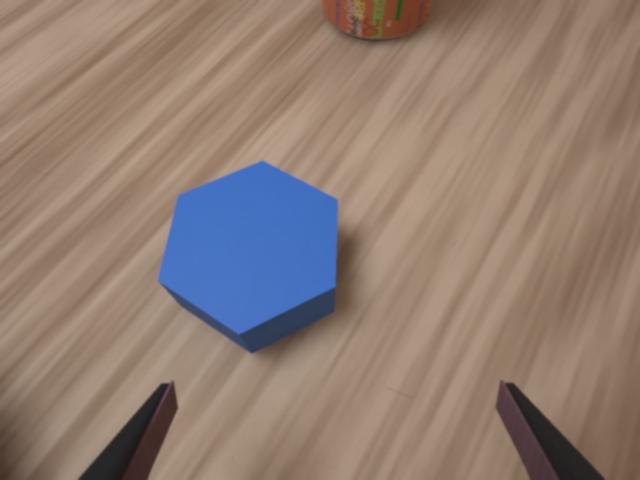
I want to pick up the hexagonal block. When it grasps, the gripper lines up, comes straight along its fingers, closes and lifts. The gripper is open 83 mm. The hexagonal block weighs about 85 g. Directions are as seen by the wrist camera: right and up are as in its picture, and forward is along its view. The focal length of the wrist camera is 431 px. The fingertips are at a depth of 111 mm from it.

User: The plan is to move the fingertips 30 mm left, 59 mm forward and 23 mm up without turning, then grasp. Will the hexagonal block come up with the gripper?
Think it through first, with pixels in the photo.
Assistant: Open fingertips: (148, 283) and (358, 282)
Their height above the table: 11 mm
Way in: clear.
The fingers overlap it by 29 mm from their tips.
Width at the pads: 63 mm
Once gripped, the pads press on it head-on.
Weight: about 85 g
Center of mass: (257, 254)
The pads can hold that.
Answer: Yes.

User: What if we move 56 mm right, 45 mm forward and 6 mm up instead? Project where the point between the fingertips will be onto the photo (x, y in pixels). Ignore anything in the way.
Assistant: (487, 331)

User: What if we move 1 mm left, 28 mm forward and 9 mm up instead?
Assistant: (328, 336)

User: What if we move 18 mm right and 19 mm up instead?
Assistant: (406, 320)

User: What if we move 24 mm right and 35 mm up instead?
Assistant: (429, 258)

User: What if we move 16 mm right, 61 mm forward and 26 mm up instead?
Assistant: (370, 275)
